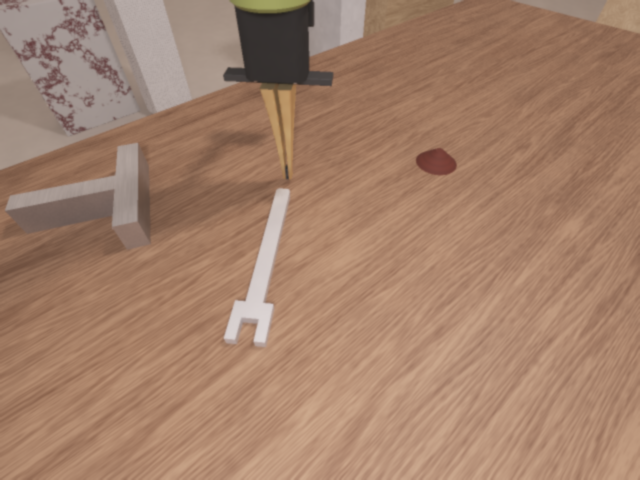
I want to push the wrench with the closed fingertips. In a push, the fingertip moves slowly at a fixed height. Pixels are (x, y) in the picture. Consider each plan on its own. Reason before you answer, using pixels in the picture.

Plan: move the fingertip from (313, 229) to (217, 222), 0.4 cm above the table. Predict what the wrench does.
Center of mass: (266, 261)
Looking along the push, its line passes 4.2 cm right of the center of mass.
Pushing on the right turns it counterclockwise.
Answer: It slides, and turns counterclockwise by about 40° (seen from above).

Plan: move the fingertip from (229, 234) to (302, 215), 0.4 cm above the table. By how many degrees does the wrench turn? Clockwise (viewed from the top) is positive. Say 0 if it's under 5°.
Center of mass: (266, 261)
Looking along the push, its line passes 4.4 cm left of the center of mass.
Pushing on the left turns it clockwise.
Answer: 20
